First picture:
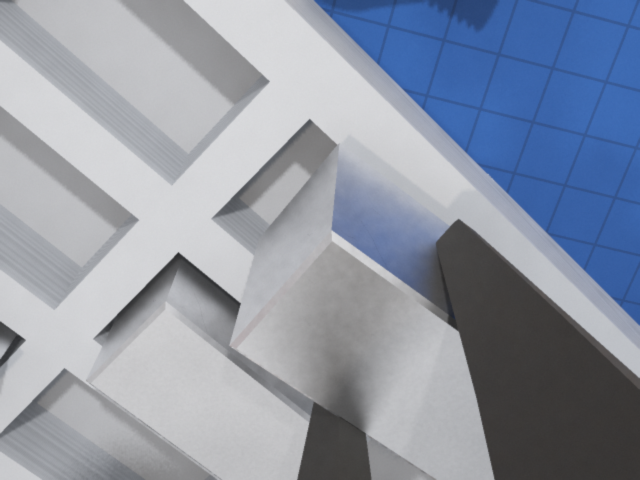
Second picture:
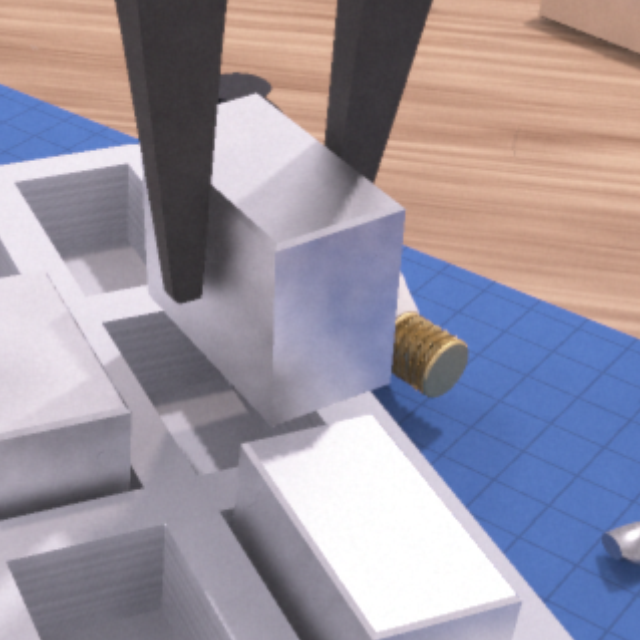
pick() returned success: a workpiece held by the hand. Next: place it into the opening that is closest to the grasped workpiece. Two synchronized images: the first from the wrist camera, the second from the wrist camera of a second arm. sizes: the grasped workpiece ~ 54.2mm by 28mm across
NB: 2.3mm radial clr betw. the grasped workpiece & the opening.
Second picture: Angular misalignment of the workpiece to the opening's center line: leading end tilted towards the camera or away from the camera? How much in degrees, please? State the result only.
2 deg away
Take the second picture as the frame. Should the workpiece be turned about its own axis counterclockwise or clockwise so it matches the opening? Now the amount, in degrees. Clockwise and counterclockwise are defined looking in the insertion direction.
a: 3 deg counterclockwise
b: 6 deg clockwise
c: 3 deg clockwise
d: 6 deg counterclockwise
b
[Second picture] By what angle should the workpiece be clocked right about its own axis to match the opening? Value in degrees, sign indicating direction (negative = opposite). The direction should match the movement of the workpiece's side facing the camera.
-6
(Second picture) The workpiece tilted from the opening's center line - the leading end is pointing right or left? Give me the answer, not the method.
Right
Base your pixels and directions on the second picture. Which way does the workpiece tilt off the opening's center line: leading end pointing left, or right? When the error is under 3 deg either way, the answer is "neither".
Right
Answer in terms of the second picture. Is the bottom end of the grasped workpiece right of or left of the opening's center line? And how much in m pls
0.0098 m right
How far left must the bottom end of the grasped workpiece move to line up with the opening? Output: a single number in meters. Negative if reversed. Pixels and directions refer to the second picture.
0.0098
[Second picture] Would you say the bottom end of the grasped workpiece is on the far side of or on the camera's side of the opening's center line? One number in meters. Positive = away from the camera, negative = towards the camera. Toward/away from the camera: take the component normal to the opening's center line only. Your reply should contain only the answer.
-0.0002
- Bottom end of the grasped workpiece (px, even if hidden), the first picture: x=397, y=262
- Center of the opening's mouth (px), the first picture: x=352, y=253
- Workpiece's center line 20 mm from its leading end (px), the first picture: x=401, y=311
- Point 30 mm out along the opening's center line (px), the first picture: x=357, y=317
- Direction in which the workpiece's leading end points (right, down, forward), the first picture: [0.05, -0.45, 0.89]
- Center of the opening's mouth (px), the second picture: x=215, y=379
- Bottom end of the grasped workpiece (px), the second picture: x=263, y=340
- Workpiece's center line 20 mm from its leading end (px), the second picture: x=264, y=261
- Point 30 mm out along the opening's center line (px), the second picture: x=223, y=262
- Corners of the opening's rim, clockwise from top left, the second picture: x=101, y=322, x=230, y=297, x=341, y=443, x=197, y=476
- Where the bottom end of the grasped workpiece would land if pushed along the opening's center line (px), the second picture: x=259, y=383
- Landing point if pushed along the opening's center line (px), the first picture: x=393, y=241
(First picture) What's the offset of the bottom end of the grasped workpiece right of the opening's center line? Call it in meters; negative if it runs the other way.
0.0097
